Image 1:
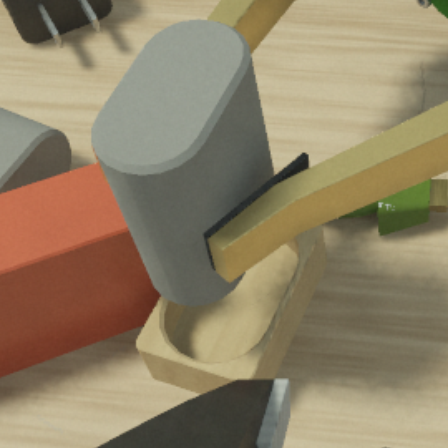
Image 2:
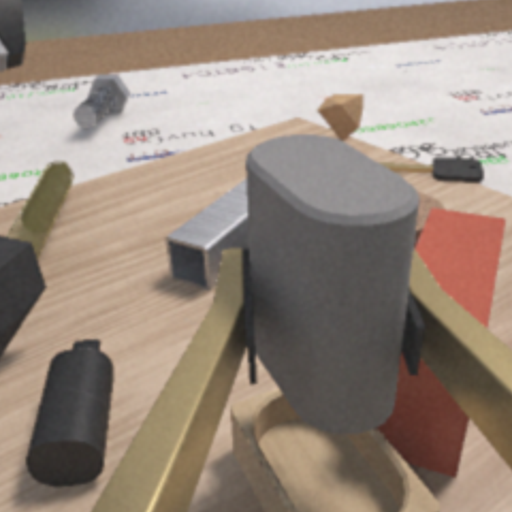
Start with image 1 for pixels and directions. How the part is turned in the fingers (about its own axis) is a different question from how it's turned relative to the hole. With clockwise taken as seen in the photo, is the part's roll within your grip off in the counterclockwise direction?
Yes
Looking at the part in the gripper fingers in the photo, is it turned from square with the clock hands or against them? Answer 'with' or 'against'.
against
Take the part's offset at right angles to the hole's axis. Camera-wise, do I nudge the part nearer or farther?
farther
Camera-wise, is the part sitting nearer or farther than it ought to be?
nearer
